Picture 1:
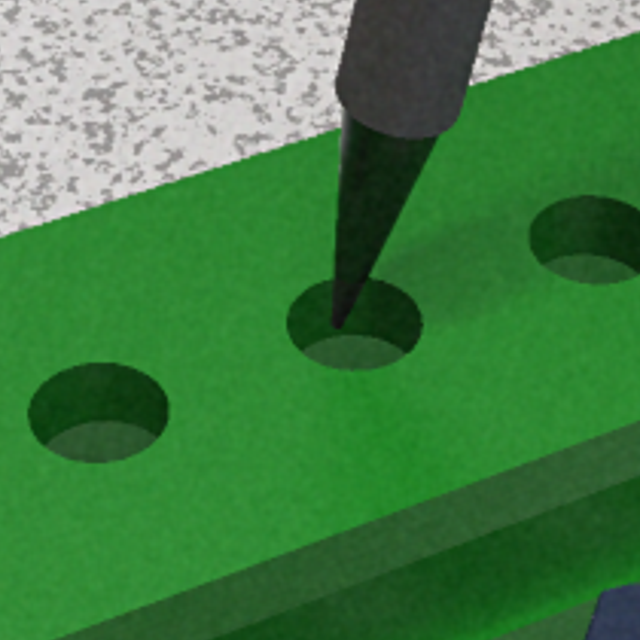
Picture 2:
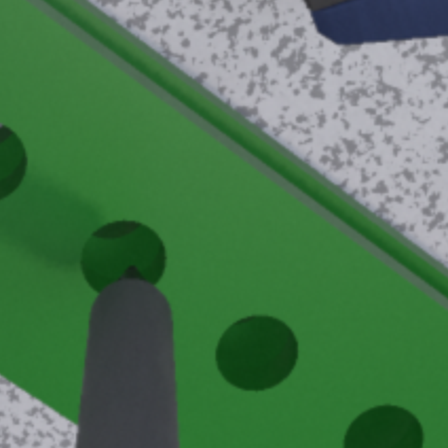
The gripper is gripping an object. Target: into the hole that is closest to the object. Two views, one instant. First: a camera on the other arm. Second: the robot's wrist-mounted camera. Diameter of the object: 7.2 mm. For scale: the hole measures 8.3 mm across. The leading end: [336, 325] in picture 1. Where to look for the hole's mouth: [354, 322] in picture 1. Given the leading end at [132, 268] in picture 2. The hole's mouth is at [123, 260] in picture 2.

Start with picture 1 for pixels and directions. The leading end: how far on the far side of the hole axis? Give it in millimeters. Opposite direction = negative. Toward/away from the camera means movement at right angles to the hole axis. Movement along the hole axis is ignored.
-0.4
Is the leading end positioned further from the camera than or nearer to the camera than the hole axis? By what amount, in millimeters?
Nearer, 0.4 mm
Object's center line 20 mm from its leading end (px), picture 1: [408, 55]
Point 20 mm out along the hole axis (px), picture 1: [359, 54]
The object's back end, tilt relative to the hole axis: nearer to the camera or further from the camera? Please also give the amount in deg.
Further, 2°
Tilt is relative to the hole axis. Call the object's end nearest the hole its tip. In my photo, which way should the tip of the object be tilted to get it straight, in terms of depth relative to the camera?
Away from the camera
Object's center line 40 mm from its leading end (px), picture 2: [128, 406]
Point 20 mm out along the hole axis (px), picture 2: [145, 354]
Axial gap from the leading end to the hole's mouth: 0.2 mm
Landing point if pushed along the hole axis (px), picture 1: [336, 327]
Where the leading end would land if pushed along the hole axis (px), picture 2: [132, 267]
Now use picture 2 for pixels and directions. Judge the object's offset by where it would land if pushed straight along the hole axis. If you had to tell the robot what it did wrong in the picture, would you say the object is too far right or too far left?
I'd say it's too far right.
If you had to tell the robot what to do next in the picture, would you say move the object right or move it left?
I'd say move it left.
